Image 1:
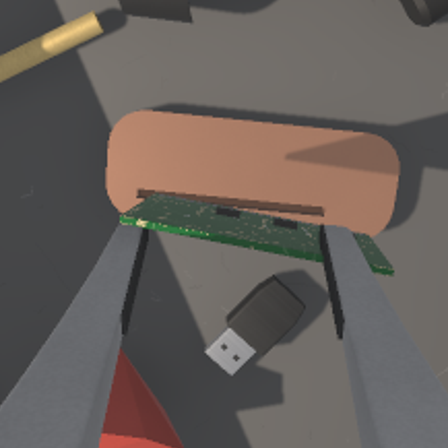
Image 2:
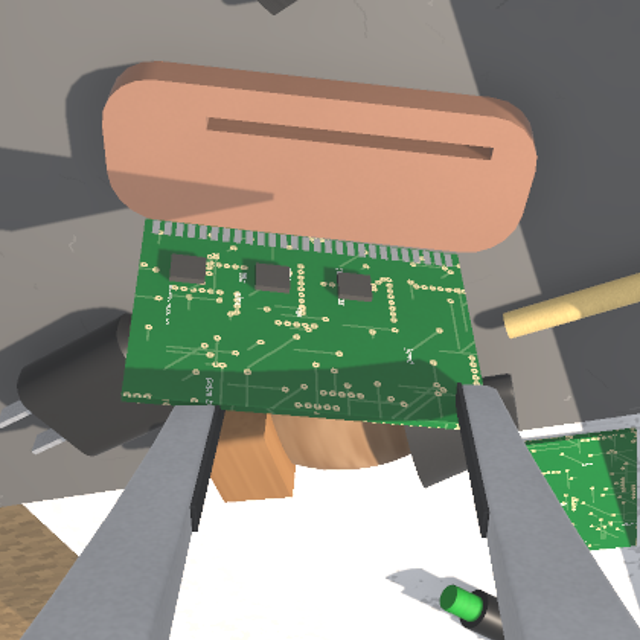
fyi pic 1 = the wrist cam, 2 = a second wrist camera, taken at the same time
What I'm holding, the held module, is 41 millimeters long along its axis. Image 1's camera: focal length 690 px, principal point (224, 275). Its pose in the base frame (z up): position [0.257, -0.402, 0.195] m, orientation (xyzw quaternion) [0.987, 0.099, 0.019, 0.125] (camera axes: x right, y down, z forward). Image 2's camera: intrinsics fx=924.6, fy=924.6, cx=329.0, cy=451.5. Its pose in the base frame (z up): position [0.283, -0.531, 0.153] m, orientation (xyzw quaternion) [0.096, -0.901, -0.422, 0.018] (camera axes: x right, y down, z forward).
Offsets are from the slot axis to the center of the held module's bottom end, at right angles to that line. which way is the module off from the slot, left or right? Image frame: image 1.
right

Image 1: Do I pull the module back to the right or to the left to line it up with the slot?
left

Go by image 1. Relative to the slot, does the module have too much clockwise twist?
Yes.

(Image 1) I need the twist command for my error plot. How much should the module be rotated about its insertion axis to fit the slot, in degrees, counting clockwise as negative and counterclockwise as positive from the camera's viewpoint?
5°

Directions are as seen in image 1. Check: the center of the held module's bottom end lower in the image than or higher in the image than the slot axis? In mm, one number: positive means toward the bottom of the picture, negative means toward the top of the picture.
-1

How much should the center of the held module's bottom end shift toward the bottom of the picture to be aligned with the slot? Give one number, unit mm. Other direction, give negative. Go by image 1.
+1

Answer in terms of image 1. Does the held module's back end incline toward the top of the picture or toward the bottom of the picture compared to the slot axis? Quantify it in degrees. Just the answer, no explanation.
Up, 1 degree

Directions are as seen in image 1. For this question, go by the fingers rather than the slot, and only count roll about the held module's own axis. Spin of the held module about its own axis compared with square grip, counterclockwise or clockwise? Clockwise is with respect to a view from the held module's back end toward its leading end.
Clockwise

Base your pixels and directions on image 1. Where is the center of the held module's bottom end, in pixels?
(260, 216)

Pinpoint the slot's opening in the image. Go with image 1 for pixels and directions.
(231, 202)

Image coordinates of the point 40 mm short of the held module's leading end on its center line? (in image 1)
(256, 244)

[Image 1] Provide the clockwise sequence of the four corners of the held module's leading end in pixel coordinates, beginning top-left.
(158, 193), (365, 233), (363, 239), (157, 199)

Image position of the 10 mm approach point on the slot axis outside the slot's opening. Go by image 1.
(232, 207)

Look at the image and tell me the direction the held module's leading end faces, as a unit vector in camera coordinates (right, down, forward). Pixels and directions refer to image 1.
[0.07, -0.23, 0.97]

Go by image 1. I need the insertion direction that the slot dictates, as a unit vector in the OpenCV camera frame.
[-0.01, -0.25, 0.97]

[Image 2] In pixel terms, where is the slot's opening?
(350, 138)

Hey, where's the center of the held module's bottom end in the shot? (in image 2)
(305, 239)

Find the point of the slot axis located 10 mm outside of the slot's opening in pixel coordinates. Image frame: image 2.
(348, 167)

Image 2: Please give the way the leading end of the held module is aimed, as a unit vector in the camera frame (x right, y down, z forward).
[-0.04, -0.78, 0.63]

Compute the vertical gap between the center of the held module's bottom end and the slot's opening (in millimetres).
31 mm

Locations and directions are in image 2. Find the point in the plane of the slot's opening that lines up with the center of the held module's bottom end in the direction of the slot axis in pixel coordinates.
(315, 143)

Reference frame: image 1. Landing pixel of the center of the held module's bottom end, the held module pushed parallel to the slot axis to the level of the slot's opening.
(254, 199)

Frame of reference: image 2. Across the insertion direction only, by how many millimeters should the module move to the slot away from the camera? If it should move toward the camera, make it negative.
-2 mm
